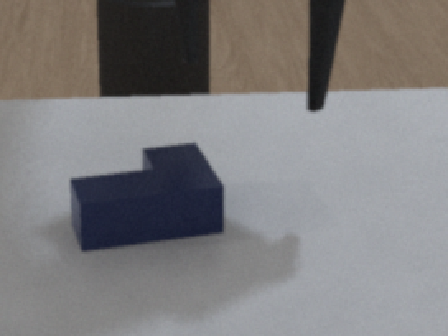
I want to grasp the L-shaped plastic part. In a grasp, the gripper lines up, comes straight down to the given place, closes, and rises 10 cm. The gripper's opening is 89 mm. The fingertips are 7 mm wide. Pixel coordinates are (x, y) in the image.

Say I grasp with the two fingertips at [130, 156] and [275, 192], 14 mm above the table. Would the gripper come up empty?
Yes.
